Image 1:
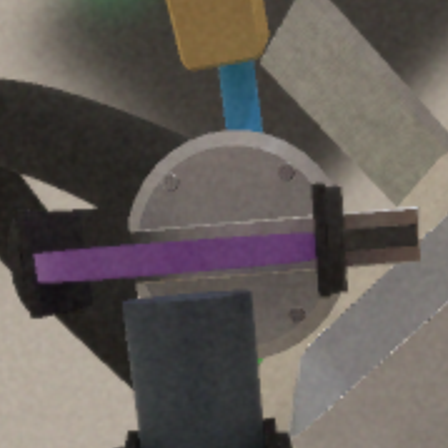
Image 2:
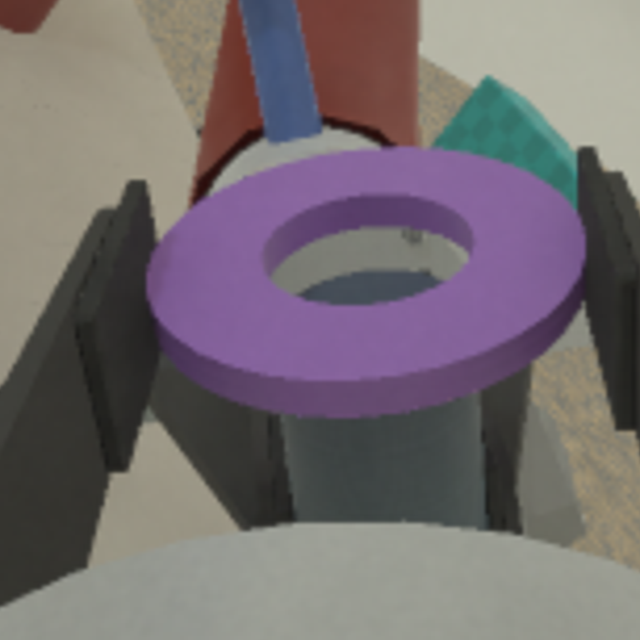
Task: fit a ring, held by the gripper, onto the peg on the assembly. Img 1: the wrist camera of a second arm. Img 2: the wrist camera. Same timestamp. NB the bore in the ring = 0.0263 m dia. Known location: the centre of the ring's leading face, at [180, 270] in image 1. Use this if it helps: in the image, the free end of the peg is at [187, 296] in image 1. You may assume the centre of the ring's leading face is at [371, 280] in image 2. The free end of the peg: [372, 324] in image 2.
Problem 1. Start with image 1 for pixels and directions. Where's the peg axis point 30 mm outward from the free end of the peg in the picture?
[170, 139]
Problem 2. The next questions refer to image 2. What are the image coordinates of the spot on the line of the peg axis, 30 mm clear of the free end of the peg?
[350, 109]
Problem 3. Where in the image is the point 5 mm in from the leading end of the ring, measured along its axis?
[368, 246]
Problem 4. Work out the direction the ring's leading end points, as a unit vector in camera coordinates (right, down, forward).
[0.05, 0.90, 0.44]
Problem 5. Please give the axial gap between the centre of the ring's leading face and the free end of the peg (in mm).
5.3 mm
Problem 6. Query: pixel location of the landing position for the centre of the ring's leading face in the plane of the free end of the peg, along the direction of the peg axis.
[375, 315]
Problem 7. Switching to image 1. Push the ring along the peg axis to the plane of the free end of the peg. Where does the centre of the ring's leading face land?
[183, 297]
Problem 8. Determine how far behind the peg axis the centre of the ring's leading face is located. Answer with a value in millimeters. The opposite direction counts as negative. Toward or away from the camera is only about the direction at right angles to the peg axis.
-1.8
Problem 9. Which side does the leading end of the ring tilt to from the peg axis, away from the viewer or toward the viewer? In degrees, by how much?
0 deg
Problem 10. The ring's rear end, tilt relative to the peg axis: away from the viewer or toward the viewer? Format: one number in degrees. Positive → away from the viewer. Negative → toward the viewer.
0
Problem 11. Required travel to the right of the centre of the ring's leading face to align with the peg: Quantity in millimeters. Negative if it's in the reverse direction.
0.8
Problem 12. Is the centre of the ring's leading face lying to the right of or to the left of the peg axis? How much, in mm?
Left, 0.8 mm
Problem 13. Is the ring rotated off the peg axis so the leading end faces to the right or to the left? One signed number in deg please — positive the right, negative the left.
0
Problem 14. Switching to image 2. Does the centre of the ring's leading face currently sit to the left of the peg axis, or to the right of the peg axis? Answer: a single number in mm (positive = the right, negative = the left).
0.5
